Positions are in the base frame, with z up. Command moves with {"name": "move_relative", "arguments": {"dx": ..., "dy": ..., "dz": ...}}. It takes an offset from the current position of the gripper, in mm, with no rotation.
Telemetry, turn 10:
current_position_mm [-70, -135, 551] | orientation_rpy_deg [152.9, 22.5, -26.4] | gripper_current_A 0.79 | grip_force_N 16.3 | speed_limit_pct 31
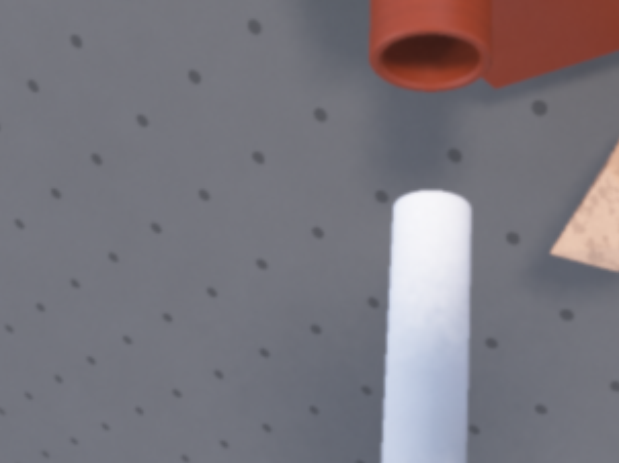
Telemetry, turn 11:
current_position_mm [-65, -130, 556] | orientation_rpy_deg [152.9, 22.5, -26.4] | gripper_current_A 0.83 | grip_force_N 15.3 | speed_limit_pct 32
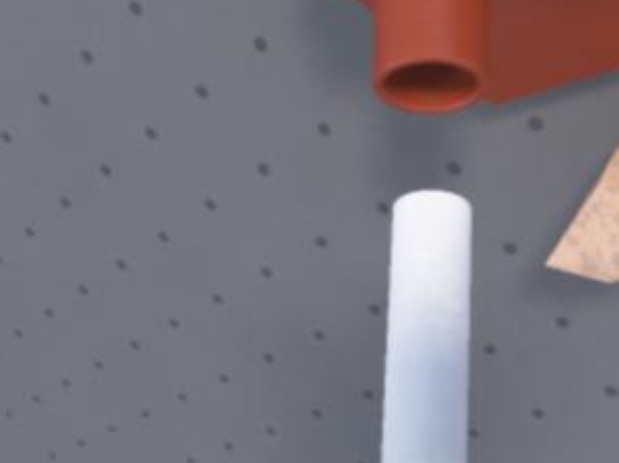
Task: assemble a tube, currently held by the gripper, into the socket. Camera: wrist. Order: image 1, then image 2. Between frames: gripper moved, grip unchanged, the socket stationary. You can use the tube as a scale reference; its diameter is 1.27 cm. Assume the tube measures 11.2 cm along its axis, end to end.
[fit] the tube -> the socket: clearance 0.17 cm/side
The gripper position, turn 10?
[-70, -135, 551]
